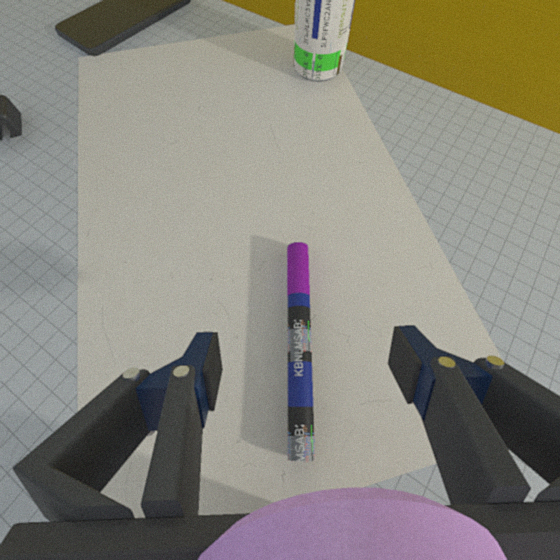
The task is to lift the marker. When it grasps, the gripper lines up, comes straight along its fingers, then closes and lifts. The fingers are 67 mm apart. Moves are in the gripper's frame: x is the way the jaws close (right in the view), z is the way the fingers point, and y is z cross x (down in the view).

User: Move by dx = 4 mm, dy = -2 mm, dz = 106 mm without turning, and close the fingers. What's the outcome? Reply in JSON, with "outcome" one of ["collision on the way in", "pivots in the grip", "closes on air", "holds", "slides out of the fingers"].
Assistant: {"outcome": "slides out of the fingers"}

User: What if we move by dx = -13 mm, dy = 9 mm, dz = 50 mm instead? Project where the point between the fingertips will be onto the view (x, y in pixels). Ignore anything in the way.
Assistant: (273, 302)

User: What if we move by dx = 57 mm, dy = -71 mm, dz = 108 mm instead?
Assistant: (381, 139)
